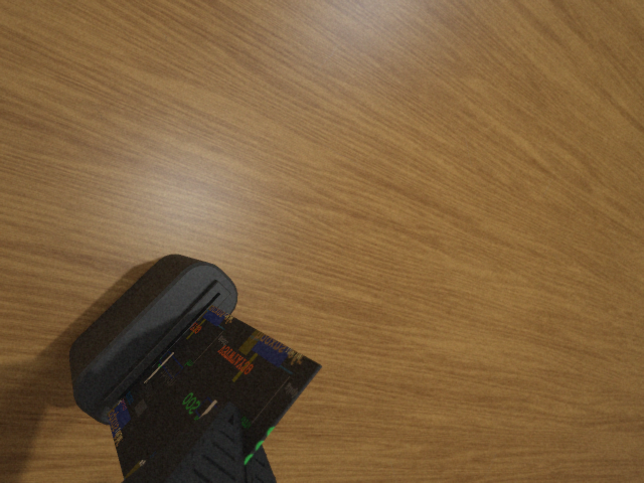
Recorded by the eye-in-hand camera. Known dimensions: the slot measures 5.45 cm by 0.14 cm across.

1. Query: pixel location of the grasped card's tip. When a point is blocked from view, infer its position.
[163, 357]
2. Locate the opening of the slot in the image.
[171, 343]
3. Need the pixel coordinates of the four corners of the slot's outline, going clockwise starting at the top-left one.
[216, 293], [219, 295], [121, 399], [118, 397]
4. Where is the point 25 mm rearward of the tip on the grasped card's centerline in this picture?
[178, 377]
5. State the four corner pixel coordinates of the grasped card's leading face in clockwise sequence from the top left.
[209, 307], [210, 308], [111, 412], [109, 411]
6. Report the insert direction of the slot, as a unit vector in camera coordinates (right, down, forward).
[-0.53, -0.04, 0.85]
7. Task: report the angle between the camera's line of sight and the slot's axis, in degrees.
19.6
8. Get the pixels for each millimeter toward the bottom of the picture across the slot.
2.5
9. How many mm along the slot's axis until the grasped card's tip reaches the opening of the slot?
2.7 mm
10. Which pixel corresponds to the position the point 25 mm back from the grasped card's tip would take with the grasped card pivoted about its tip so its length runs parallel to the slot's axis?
[178, 376]
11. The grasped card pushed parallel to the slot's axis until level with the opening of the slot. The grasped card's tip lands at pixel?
[161, 355]
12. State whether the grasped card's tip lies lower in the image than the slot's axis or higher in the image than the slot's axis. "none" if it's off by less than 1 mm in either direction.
lower
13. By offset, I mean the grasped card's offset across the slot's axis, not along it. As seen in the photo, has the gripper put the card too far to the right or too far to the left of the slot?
It has put it too far to the left.
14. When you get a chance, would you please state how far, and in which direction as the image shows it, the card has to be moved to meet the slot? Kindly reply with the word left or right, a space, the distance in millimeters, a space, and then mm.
right 3.9 mm
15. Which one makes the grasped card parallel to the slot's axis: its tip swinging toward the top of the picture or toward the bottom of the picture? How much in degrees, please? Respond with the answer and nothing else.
0.1 deg down
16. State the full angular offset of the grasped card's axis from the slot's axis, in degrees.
0.3
